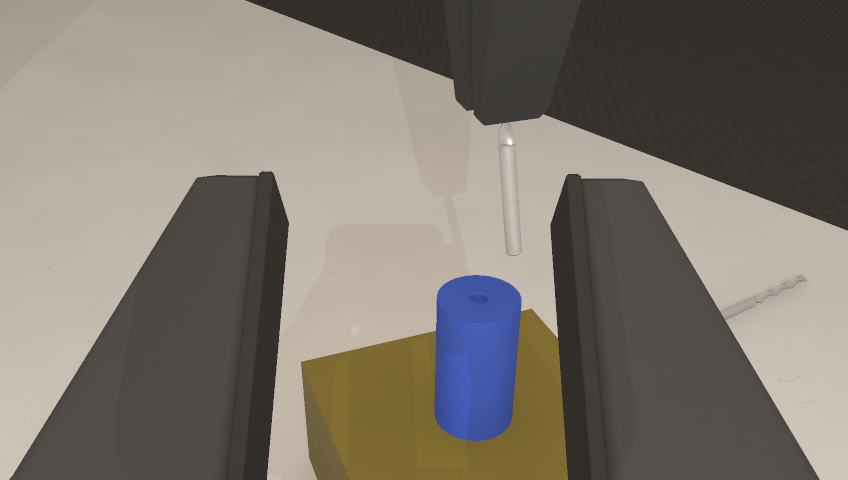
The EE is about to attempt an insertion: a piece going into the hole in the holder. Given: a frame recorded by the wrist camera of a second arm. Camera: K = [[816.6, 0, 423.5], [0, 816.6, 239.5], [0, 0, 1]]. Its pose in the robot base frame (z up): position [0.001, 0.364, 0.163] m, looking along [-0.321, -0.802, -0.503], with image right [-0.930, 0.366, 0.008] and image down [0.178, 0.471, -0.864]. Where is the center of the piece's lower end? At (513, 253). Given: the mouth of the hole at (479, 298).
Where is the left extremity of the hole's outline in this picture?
(470, 297)
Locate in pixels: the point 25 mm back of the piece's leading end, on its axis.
(506, 136)
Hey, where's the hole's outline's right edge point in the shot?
(487, 298)
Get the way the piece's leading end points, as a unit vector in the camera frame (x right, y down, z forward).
[0.10, 0.95, 0.31]
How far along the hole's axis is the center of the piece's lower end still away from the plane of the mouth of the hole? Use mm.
9.0 mm
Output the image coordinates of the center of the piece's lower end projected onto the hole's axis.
(481, 261)
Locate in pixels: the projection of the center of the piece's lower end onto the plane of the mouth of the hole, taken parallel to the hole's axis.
(511, 289)
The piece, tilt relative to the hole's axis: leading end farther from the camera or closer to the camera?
closer
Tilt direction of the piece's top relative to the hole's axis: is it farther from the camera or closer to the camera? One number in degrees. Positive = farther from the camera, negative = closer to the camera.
12
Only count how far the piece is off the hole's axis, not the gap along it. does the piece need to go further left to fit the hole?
yes
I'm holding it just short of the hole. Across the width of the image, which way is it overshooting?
To the right.
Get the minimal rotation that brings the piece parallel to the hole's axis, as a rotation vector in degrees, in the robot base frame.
[-14, -1, 0]
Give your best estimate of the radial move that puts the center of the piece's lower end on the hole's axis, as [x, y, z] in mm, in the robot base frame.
[7.8, 0.4, 0.0]
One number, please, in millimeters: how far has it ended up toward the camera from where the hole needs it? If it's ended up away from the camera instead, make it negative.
-4.0 mm
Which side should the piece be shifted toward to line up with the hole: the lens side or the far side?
the lens side
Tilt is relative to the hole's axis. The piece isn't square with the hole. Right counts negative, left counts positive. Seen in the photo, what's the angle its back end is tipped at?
7°
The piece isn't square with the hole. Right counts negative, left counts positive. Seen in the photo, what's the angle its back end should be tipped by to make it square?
-7°
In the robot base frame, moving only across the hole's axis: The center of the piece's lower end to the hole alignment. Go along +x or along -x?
+x
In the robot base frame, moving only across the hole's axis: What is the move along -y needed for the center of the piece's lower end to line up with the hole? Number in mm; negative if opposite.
-0.4
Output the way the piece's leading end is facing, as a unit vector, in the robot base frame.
[-0.02, 0.23, -0.97]
